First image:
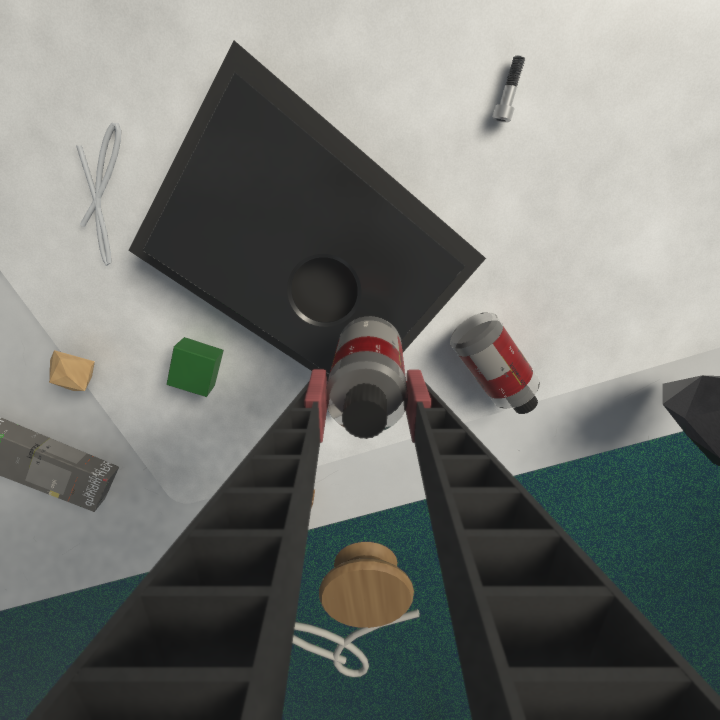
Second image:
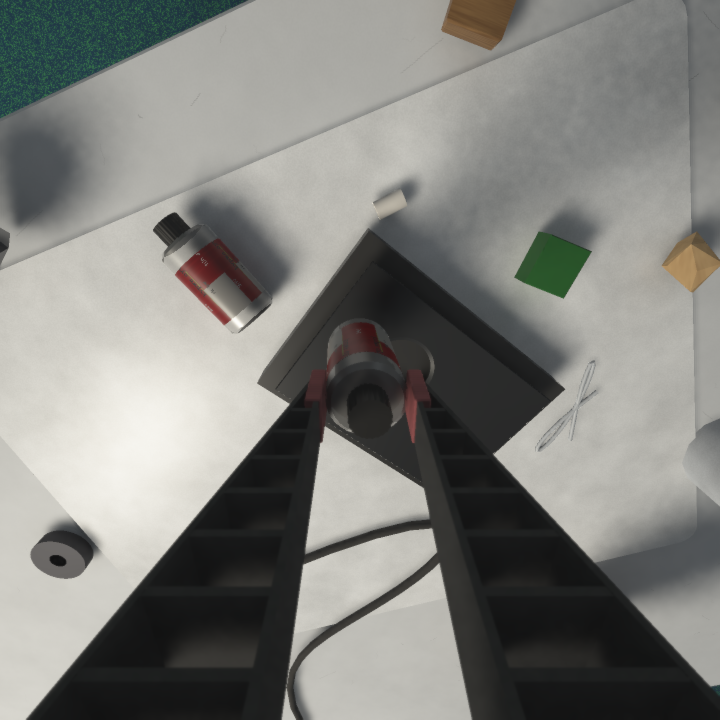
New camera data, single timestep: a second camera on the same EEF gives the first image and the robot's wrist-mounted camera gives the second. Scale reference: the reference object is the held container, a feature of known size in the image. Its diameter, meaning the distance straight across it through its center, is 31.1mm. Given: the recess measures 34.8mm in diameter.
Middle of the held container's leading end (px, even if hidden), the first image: (369, 344)
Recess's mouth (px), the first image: (324, 291)
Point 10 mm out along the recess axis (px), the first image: (322, 296)
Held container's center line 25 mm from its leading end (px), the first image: (368, 366)
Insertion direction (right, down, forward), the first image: [0.00, -0.41, 0.91]
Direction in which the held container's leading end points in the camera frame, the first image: [0.06, -0.41, 0.91]
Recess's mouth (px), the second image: (400, 369)
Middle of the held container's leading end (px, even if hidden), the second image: (359, 346)
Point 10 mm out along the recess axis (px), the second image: (402, 376)
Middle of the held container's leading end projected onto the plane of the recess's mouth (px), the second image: (358, 333)
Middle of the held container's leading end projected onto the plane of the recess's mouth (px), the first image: (368, 330)
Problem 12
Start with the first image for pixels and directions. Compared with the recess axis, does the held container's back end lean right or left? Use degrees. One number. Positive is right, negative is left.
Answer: -3.2
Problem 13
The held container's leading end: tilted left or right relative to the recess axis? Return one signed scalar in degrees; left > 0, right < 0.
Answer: -3.2
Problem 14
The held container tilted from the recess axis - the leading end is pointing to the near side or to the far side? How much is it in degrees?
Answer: 0.3 degrees to the near side
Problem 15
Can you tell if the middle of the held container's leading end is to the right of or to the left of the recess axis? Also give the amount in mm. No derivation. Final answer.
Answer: 25.4 mm right
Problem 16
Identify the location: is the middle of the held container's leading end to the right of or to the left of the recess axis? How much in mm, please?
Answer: 25.4 mm right
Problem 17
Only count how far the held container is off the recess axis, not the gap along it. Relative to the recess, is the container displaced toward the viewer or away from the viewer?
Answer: Away from the viewer
